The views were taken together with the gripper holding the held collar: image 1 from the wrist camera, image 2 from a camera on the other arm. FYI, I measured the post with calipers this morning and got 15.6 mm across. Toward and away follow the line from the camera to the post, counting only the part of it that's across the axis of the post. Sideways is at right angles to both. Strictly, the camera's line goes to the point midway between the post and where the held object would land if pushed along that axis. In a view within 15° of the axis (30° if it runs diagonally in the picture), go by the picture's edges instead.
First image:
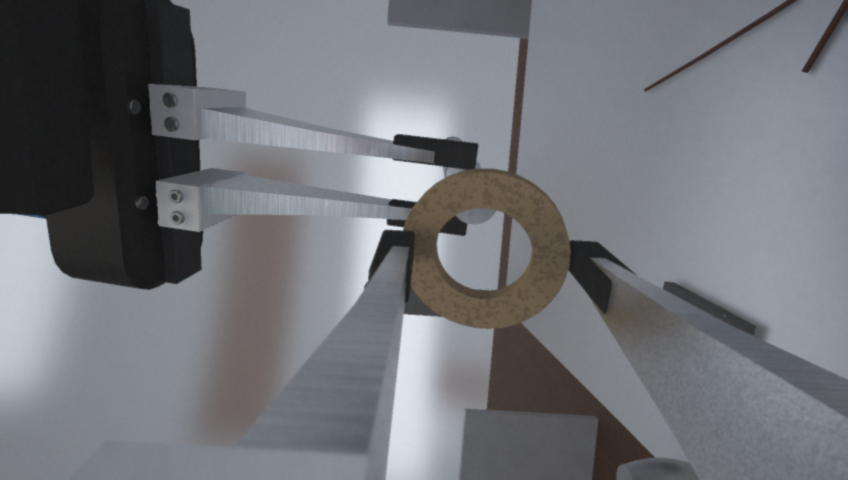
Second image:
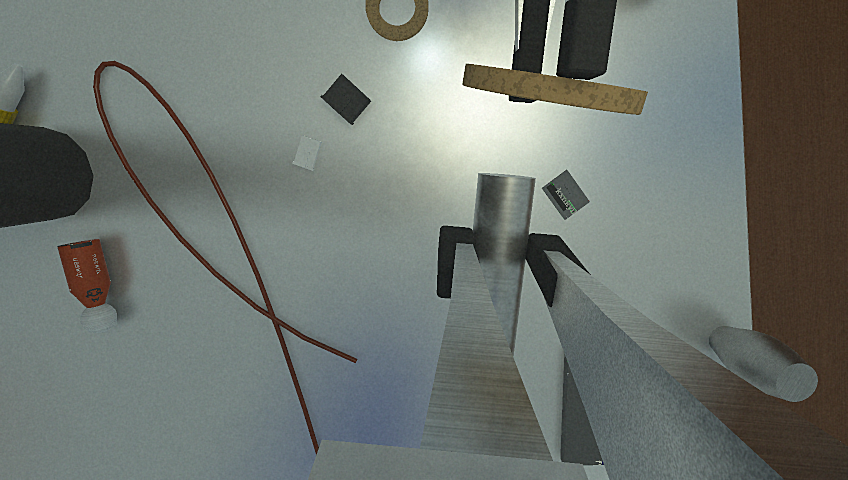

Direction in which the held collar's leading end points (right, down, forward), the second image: [-0.15, 0.92, 0.36]

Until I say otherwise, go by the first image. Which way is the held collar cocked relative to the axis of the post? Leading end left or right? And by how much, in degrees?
Right, 11°

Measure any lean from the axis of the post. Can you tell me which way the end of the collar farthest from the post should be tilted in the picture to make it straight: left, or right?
Right
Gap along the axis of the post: 21 mm
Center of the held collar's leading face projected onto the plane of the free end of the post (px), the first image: [476, 228]
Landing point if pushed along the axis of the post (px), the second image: [538, 177]
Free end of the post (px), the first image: [475, 201]
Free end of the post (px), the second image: [506, 175]

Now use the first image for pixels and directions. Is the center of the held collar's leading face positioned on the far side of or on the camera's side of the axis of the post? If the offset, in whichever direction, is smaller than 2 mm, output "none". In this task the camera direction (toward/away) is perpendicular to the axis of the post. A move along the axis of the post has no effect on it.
Far side

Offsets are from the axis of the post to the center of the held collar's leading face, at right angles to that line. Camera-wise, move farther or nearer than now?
Nearer
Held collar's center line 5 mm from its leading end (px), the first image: [482, 254]
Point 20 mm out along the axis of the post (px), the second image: [515, 99]
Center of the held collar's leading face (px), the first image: [483, 248]
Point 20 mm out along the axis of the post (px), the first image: [481, 216]
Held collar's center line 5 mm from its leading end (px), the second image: [552, 79]
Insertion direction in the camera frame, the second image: [-0.08, 0.98, 0.19]
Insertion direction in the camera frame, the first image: [0.01, -0.29, 0.96]

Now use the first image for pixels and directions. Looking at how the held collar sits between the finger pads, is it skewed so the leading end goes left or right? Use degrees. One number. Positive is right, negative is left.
+10
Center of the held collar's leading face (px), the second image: [548, 98]

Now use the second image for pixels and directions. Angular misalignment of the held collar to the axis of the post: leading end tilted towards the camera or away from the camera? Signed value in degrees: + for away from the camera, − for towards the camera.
+9
